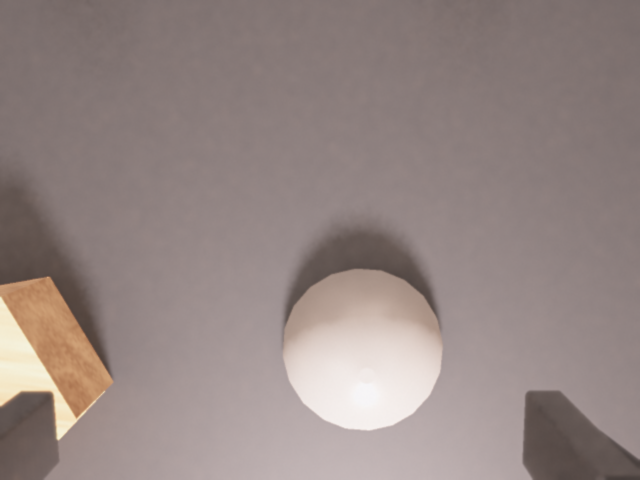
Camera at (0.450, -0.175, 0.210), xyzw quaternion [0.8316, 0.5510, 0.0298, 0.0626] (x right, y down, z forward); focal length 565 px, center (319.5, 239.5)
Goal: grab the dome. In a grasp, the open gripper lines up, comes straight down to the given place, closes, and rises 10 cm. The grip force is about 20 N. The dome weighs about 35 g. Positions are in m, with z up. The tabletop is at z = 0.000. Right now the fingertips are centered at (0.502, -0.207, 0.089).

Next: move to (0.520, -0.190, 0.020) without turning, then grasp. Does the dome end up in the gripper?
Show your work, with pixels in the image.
Open fingertips: (217, 364) and (522, 364)
Their height above the table: 0.020 m
Way in: clear.
The fingers overlap it by 0.010 m from their tips.
They meet a corner or a slope.
That's too steep for friction to hold.
Answer: No

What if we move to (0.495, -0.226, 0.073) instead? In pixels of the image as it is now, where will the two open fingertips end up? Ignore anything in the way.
(10, 400) and (422, 401)

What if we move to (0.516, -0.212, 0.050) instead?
(127, 415) and (481, 415)

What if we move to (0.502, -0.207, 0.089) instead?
(57, 427) and (523, 428)
